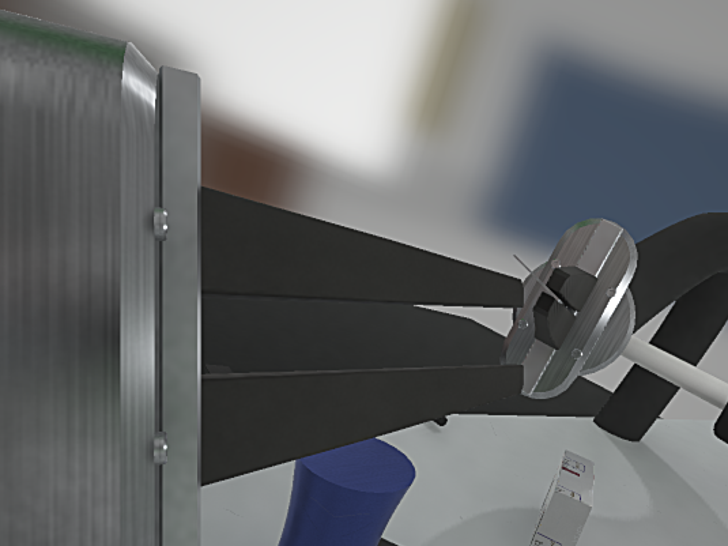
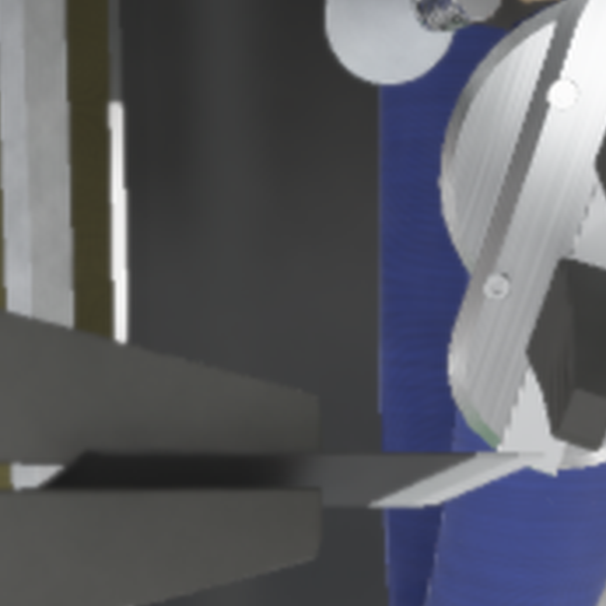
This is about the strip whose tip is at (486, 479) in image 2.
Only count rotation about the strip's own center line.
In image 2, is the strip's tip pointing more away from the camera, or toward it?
away

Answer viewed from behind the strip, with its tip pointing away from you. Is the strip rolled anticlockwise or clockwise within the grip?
anticlockwise

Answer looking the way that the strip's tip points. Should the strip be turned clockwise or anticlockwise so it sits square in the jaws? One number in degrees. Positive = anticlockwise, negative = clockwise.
-17

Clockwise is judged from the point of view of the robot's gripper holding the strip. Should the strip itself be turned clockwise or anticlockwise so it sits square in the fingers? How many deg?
17° clockwise
